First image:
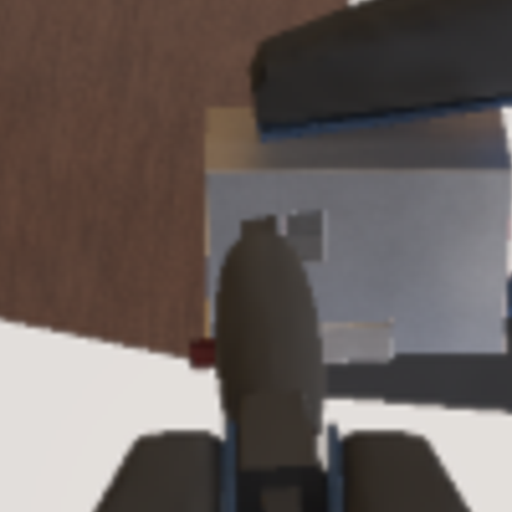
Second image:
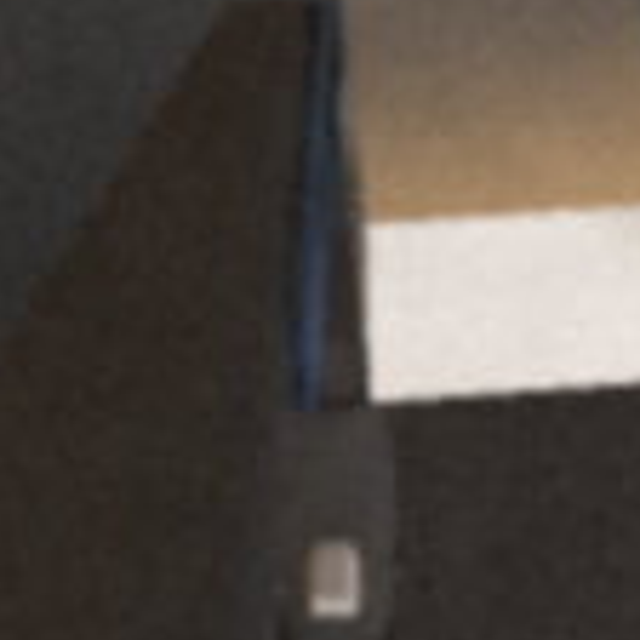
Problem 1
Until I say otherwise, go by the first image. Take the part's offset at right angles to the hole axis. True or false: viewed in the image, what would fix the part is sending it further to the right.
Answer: True
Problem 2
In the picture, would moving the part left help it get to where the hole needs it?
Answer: No
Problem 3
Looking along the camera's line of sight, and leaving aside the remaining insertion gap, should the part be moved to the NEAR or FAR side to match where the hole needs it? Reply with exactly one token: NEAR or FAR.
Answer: FAR
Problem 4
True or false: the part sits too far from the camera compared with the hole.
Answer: False
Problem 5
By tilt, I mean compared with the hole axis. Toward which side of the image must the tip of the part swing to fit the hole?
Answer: Right
